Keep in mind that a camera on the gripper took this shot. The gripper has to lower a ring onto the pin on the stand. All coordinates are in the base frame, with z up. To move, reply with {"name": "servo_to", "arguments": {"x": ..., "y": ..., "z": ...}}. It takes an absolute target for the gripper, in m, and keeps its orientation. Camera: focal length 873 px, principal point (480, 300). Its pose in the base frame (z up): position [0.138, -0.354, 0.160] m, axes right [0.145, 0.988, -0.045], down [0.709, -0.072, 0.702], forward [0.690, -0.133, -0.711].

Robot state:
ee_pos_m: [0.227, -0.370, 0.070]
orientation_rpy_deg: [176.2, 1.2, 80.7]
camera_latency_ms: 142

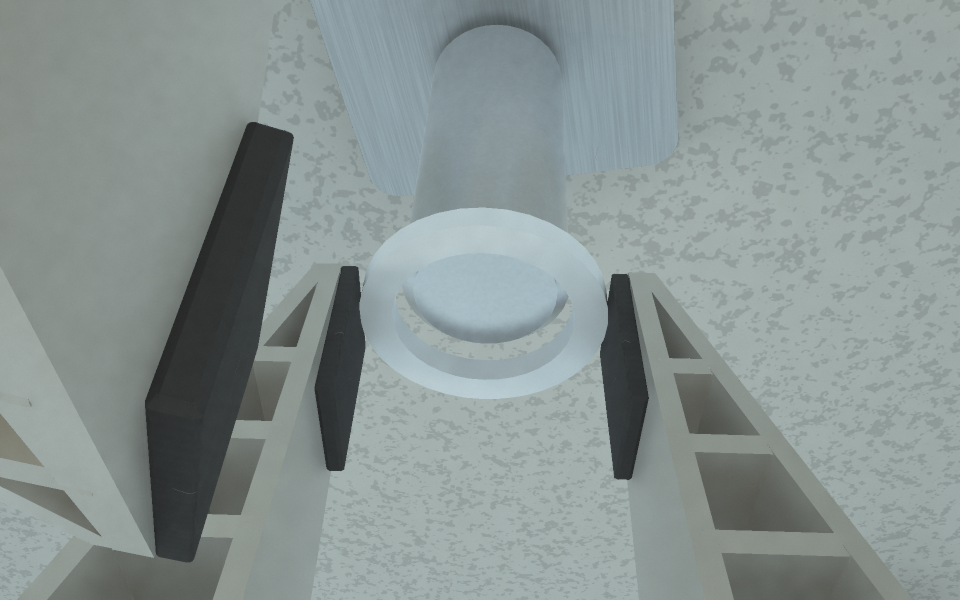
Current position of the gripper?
[0.227, -0.370, 0.070]
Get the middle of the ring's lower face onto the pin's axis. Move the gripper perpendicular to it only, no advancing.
{"name": "servo_to", "arguments": {"x": 0.227, "y": -0.370, "z": 0.070}}
